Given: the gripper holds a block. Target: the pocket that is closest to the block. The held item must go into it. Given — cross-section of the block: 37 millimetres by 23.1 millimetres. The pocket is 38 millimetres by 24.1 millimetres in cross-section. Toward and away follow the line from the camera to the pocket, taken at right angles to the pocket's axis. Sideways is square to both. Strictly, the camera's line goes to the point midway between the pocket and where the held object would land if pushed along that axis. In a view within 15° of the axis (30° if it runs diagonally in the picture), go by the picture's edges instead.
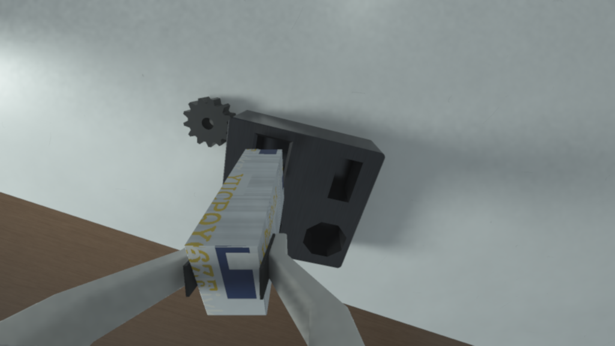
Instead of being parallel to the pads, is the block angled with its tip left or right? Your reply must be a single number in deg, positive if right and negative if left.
-2
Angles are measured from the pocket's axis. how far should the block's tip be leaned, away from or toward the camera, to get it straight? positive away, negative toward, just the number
+3°
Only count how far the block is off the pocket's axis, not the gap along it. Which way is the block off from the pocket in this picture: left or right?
right
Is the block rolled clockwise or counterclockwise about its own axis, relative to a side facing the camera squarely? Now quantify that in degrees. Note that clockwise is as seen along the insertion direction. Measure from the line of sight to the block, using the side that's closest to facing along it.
counterclockwise, 20°
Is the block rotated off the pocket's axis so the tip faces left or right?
left
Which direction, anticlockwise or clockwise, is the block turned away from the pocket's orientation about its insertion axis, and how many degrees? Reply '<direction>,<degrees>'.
anticlockwise,12
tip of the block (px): [266, 174]
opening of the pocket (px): [269, 163]
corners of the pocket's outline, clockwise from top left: [256, 135], [289, 143], [280, 188], [250, 182]
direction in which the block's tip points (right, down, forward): [-0.01, -0.47, 0.88]
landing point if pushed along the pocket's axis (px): [271, 164]
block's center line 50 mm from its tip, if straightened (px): [244, 218]
